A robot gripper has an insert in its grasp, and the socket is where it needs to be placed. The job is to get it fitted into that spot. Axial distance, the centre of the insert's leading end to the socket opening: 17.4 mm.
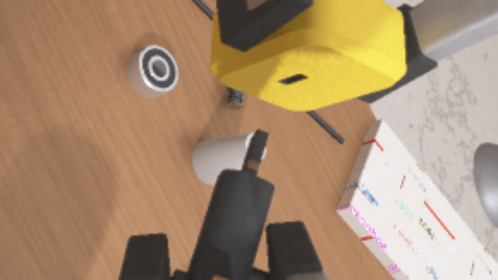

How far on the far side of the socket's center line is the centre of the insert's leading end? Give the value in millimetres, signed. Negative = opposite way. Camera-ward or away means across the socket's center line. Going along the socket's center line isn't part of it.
-12
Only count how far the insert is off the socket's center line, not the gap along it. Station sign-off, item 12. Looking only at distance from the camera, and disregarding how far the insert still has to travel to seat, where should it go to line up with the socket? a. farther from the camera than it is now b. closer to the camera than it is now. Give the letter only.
a
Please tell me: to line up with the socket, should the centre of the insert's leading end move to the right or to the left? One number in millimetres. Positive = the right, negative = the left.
+7
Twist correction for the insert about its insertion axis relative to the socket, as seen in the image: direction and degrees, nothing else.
clockwise 31°
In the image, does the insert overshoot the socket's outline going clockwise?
No.
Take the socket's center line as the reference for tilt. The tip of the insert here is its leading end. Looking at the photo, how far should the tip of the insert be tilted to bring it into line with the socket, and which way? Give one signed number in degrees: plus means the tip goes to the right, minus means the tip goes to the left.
-14°
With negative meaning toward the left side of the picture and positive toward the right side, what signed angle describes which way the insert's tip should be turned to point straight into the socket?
-14°
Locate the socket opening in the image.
[293, 79]
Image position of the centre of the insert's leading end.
[260, 135]
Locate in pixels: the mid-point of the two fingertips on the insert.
[219, 267]
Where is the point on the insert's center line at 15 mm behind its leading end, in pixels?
[239, 204]
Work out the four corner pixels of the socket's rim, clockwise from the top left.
[276, 81], [299, 73], [310, 77], [286, 85]
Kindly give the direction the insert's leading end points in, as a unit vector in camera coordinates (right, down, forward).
[0.29, -0.86, 0.42]
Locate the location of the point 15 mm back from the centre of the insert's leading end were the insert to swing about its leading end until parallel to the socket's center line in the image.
[257, 208]
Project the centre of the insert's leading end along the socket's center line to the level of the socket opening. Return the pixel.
[262, 57]
